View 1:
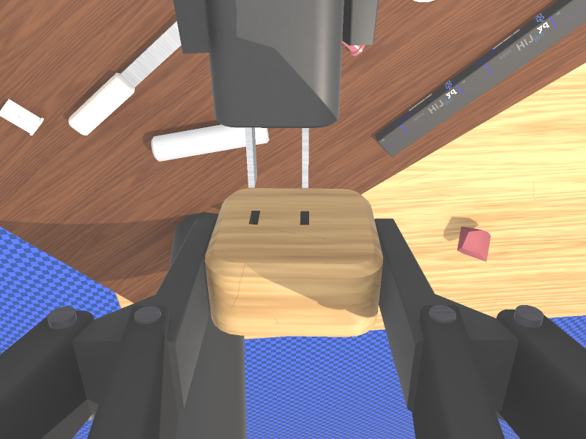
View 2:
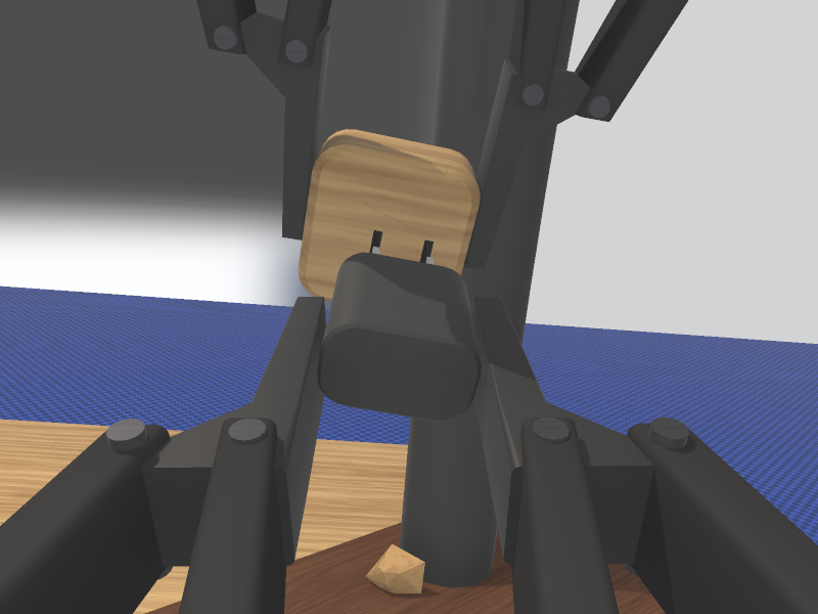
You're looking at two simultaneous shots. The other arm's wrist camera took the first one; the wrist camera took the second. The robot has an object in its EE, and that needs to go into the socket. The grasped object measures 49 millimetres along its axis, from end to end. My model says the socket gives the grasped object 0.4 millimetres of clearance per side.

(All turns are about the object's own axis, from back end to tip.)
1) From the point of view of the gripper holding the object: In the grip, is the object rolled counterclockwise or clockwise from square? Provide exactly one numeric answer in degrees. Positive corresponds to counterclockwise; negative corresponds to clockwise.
-11.3
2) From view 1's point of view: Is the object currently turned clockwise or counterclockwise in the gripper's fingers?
Clockwise
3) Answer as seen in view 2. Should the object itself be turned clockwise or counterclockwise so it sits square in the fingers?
Counterclockwise
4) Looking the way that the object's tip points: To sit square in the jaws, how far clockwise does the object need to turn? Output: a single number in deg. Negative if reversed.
-11.3
